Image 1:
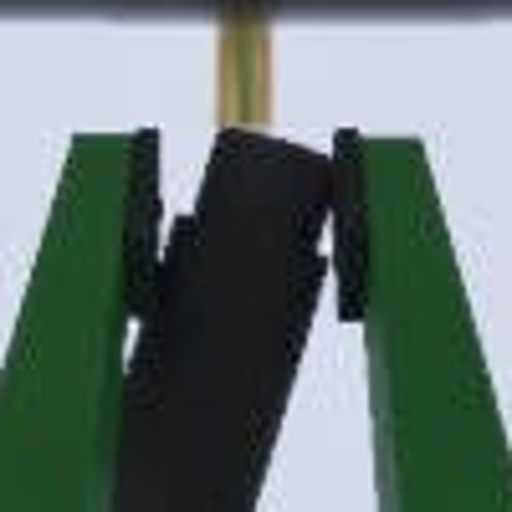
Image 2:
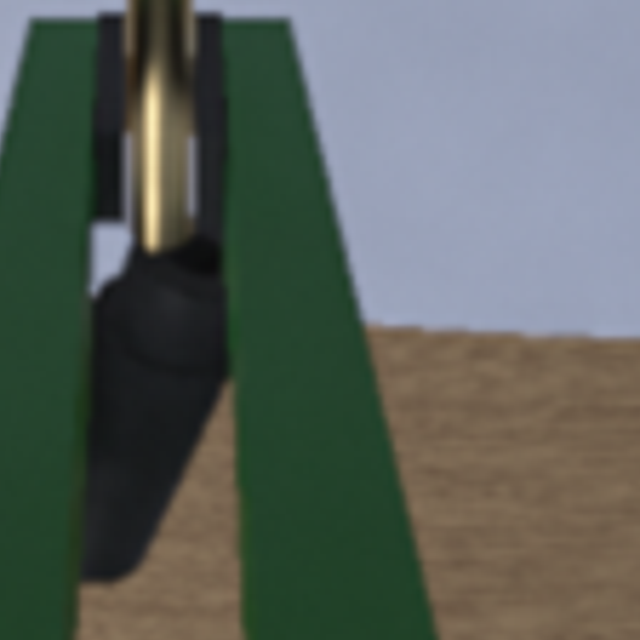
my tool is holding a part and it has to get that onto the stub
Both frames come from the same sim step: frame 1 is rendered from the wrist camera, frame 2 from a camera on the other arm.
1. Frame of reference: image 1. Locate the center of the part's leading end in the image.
(279, 147)
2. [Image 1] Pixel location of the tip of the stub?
(244, 128)
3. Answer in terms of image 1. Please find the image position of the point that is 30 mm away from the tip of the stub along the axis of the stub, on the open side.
(241, 436)
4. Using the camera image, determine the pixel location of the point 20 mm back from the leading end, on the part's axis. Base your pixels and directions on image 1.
(219, 346)
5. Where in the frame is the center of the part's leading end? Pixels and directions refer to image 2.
(196, 254)
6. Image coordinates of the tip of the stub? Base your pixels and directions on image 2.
(160, 229)
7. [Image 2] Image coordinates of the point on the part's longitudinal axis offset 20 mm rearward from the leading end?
(138, 393)
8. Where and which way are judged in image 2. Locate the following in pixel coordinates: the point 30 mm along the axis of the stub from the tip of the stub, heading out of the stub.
(160, 446)
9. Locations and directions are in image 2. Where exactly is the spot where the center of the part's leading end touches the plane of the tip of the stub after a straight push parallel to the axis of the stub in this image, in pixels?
(196, 236)
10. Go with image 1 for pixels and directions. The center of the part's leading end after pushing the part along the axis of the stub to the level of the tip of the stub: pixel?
(279, 126)
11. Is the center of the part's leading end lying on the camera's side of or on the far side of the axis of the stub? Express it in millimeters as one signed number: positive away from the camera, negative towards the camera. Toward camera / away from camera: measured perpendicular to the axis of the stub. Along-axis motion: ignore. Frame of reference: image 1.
-1.2
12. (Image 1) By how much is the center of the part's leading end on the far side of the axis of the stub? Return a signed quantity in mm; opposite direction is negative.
-1.2
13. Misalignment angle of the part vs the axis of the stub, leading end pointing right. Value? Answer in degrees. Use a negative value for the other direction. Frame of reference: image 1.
16
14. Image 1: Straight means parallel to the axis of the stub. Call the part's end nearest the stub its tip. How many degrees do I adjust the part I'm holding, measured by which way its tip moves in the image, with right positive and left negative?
-16°
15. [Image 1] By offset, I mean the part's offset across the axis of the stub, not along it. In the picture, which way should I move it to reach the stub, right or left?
left
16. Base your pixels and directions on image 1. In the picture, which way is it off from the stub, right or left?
right
